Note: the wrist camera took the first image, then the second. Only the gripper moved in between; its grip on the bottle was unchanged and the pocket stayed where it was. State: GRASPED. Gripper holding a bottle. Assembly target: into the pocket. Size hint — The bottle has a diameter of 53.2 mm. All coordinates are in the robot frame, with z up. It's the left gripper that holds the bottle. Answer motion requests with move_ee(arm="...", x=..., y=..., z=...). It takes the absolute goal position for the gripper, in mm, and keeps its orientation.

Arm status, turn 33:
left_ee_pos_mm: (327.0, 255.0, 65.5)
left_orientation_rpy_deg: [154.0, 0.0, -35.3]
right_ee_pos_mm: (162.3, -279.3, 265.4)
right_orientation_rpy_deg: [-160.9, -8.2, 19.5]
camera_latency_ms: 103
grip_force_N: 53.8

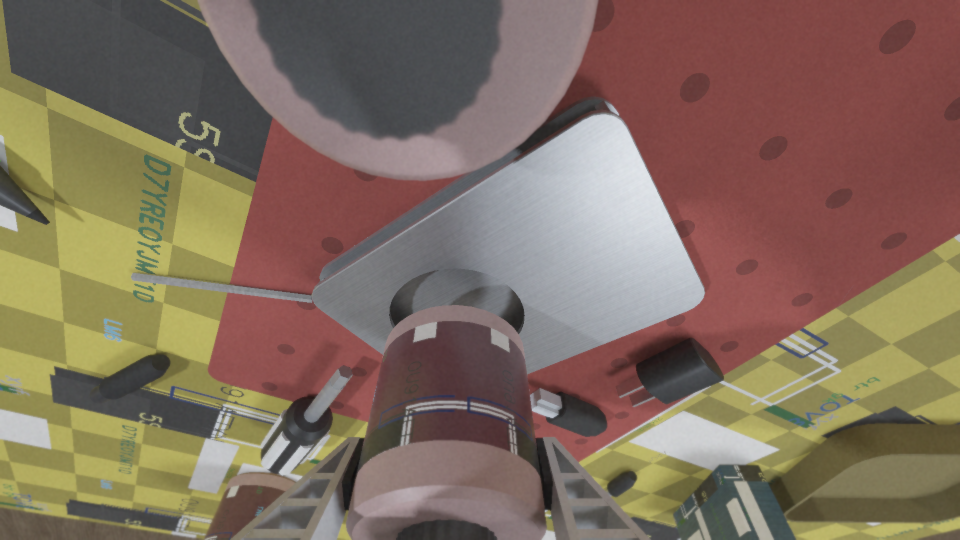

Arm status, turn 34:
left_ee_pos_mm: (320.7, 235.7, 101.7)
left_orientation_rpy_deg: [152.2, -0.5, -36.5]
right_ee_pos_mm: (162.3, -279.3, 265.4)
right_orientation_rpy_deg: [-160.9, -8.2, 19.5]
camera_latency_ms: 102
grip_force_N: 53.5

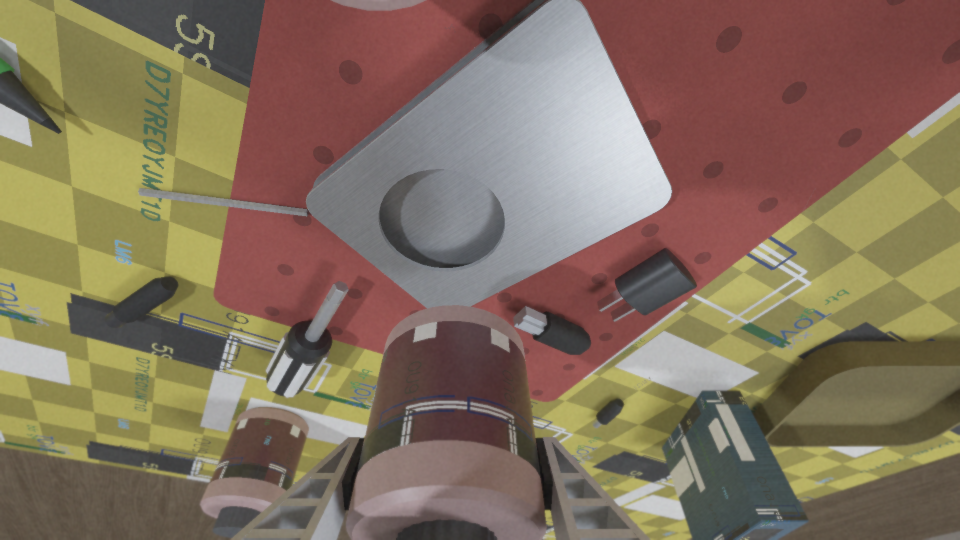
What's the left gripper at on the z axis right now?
101.7
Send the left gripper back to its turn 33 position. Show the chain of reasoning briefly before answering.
Now at (320.7, 235.7, 101.7)
Move by (6.3, 19.3, -36.2)
x: 320.7 + 6.3 = 327.0
y: 235.7 + 19.3 = 255.0
z: 101.7 - 36.2 = 65.5
=> move_ee(arm="left", x=327.0, y=255.0, z=65.5)
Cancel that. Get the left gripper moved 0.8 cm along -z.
move_ee(arm="left", x=320.7, y=235.7, z=93.7)
